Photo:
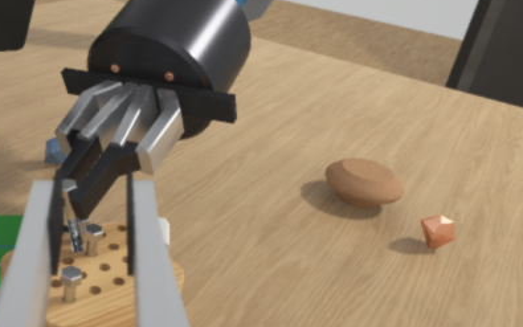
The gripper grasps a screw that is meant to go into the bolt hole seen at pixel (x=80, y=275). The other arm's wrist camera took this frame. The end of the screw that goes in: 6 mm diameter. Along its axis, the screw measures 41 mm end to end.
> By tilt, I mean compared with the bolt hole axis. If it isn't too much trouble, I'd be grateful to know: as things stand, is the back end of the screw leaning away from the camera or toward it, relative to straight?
Toward
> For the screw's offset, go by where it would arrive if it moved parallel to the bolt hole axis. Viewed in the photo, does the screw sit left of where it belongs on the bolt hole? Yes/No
Yes
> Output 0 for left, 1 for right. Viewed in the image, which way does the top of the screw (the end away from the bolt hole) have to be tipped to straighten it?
1
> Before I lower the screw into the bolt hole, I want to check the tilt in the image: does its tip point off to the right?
Yes
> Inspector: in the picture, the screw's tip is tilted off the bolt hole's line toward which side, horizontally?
Right
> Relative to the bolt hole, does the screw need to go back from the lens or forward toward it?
Forward toward the lens, 18.6 mm.
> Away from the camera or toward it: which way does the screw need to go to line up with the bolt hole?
toward
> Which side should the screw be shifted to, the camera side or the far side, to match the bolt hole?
The camera side, 18.6 mm.
